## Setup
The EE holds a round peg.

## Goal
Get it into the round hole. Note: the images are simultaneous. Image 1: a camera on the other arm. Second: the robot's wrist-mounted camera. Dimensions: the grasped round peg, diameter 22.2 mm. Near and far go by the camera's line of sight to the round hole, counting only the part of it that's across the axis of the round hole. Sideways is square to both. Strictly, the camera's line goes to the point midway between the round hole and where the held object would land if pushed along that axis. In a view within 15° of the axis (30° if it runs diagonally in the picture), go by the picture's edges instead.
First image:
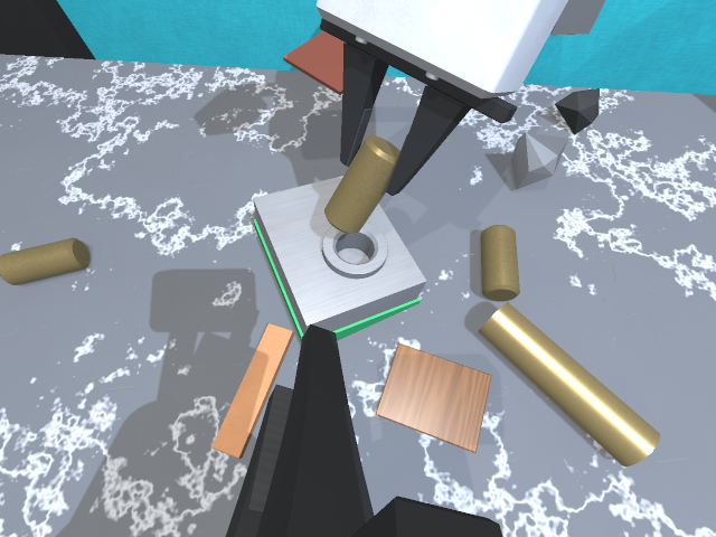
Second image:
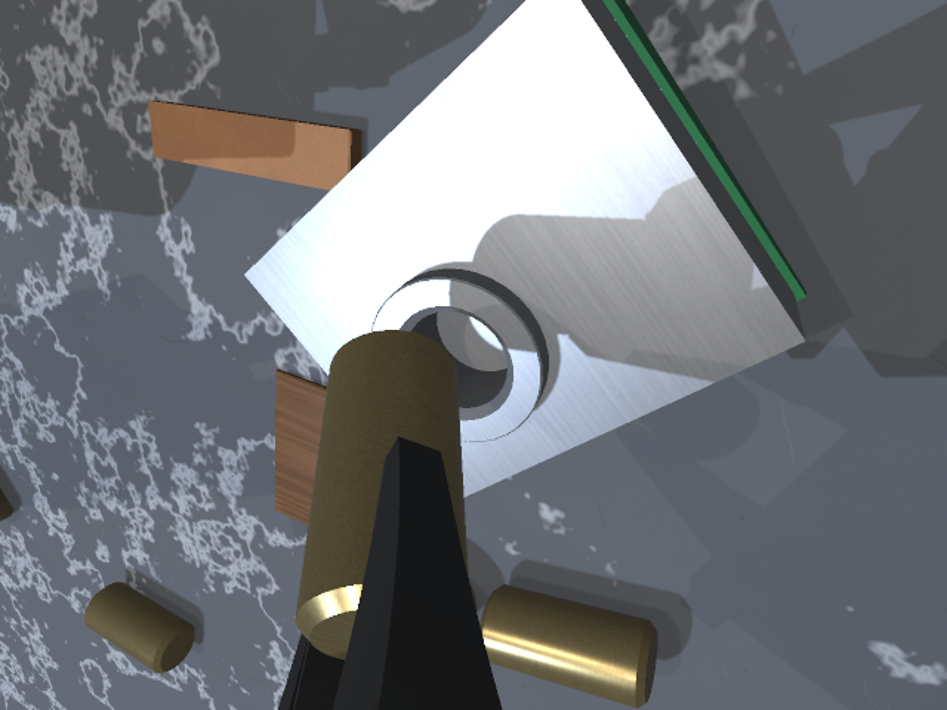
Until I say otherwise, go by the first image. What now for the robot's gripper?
Tilt the round peg's back end 20 deg to the left and 21 deg toward the viewer, pivoting on its tip. Move the round peg 10.2 mm to the right and 1.3 mm away from the viewer. Then push it straight in.
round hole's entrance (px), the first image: (355, 245)
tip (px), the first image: (341, 221)
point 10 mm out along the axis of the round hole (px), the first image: (357, 235)
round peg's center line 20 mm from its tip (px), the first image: (359, 192)
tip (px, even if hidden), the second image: (394, 367)
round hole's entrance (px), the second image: (452, 365)
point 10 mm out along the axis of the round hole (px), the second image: (433, 388)
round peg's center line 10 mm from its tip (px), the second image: (392, 411)
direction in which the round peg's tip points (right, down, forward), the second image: [-0.05, -0.71, 0.70]
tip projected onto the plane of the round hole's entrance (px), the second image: (439, 321)
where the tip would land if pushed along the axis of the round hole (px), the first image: (338, 244)
